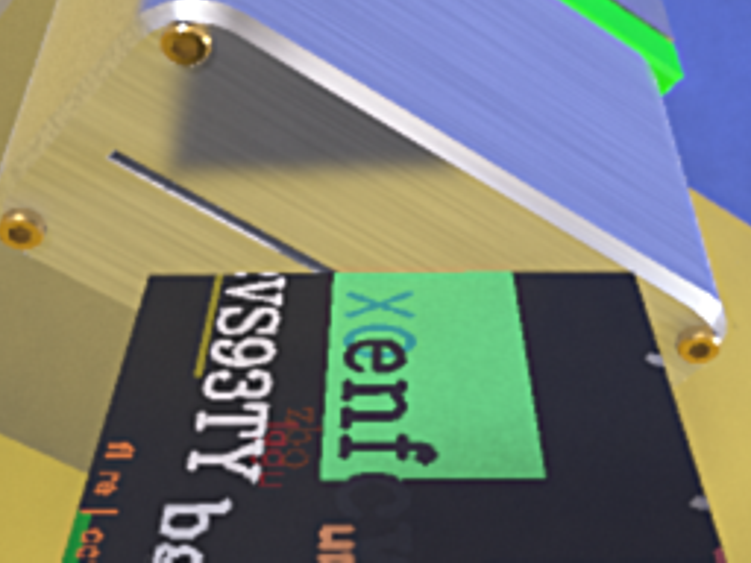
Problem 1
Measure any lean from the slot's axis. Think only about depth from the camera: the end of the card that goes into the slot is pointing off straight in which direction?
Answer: Away from the camera
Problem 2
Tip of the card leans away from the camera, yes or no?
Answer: Yes
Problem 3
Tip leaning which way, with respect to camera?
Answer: Away from the camera.
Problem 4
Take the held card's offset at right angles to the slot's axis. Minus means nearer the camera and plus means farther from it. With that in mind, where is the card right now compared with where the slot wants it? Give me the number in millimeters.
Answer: -6.8 mm
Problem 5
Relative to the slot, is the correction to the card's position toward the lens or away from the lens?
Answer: Away from the lens
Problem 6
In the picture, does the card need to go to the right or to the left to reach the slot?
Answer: It needs to go to the left.
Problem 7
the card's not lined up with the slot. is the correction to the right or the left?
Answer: to the left
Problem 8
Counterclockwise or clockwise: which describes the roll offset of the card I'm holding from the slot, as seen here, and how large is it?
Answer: Counterclockwise, 38°.
